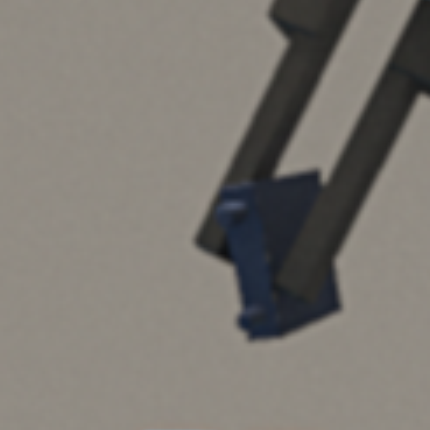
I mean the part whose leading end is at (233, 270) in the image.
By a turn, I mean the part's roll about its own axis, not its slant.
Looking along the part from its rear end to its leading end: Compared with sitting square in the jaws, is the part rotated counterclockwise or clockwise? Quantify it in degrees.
clockwise, 31°
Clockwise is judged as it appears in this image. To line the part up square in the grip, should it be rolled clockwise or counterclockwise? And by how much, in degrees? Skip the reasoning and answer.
clockwise, 31°
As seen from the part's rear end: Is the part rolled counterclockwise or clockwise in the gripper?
clockwise
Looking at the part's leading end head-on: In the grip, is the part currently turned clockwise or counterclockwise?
counterclockwise
